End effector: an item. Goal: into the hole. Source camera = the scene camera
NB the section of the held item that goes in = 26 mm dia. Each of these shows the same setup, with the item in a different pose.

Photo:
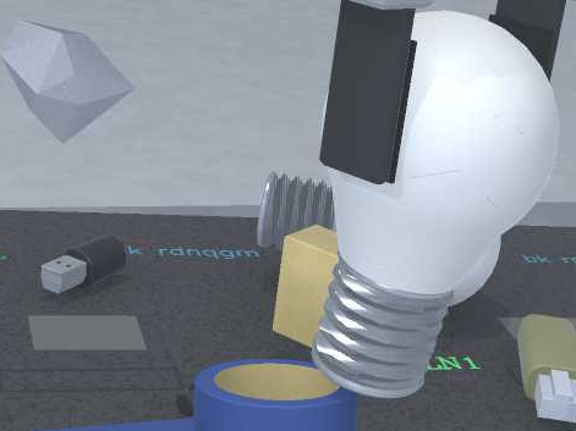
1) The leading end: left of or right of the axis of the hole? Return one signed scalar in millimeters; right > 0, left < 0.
19.0

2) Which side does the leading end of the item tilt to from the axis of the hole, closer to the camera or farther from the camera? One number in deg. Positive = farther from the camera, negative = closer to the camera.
13

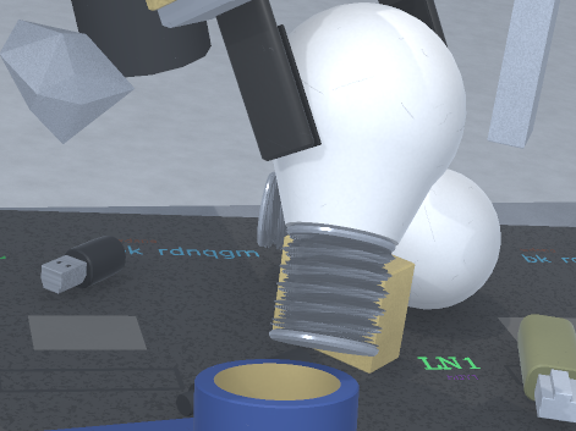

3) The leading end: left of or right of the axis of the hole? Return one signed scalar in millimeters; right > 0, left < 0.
9.7

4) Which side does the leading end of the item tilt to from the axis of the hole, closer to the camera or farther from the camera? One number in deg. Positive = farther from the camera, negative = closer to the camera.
-18

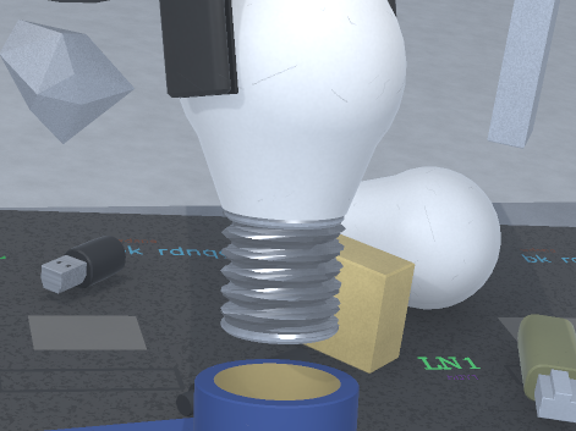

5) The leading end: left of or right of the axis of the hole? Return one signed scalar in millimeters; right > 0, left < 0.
0.0

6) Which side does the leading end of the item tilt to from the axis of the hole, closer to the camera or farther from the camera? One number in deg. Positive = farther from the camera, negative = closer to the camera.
0

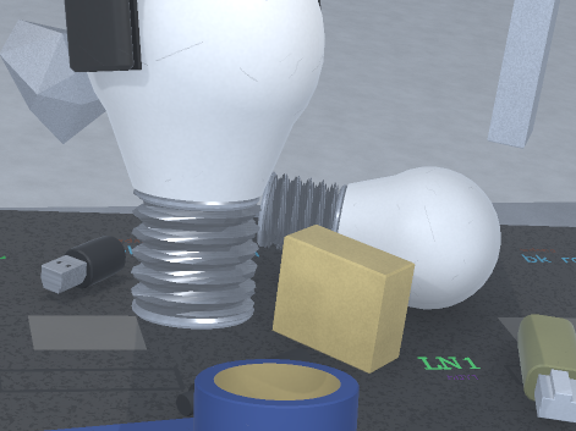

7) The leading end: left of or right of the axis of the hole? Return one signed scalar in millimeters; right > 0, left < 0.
-18.2

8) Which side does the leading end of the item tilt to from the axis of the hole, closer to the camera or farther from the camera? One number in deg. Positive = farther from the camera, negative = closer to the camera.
2
